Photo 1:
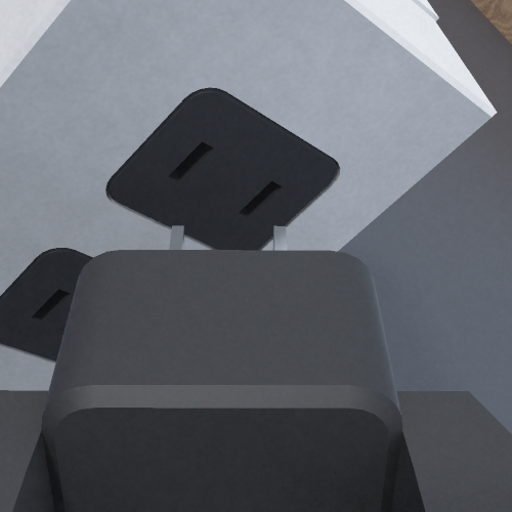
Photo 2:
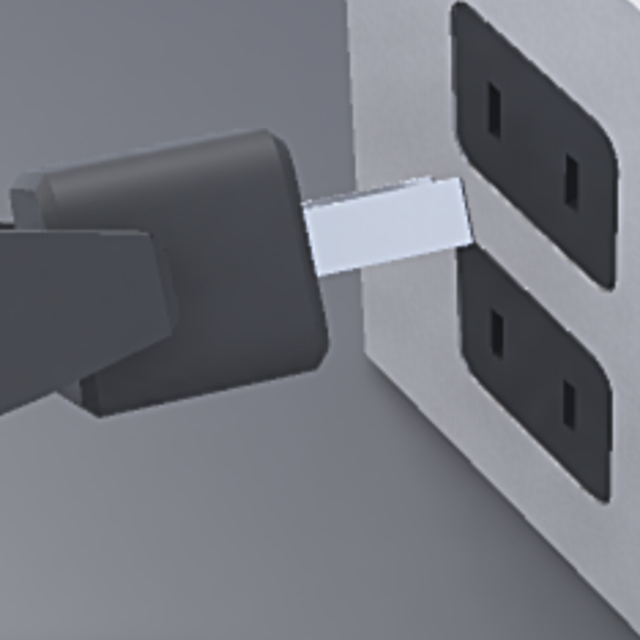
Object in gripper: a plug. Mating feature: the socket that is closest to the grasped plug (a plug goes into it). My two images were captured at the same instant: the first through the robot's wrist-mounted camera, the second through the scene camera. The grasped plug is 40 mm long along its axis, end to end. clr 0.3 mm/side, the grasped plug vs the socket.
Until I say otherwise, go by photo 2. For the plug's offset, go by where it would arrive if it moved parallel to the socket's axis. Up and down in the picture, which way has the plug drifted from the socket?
Down

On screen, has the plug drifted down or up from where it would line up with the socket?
Down

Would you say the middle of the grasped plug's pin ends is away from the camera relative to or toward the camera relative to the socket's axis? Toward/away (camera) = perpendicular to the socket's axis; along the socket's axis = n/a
away

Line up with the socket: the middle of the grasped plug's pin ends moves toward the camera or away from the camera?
toward

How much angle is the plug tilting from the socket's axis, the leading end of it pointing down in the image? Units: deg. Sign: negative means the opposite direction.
14.3

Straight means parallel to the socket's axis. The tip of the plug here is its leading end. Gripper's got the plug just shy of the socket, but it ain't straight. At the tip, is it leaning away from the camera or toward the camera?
Toward

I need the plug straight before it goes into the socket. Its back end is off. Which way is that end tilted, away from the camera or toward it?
Away from the camera.

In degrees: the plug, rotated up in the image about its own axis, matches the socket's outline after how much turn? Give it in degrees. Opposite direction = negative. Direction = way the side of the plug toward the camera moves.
-41.1

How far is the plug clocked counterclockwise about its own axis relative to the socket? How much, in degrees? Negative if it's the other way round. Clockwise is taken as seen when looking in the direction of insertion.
41.1
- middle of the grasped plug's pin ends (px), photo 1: (229, 245)
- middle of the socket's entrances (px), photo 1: (226, 181)
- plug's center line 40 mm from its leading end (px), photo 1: (222, 488)
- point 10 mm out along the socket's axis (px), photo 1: (243, 234)
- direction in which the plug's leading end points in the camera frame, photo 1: [-0.01, -0.54, 0.84]
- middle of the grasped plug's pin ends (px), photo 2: (453, 208)
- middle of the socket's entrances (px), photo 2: (532, 147)
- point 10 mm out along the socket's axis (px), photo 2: (448, 189)
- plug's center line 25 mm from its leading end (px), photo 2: (201, 261)
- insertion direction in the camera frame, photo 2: [0.80, -0.45, 0.39]
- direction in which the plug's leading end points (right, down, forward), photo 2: [0.95, -0.22, 0.22]
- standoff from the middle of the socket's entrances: 9.6 mm
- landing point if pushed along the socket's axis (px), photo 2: (533, 168)
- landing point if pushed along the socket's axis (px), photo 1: (213, 194)
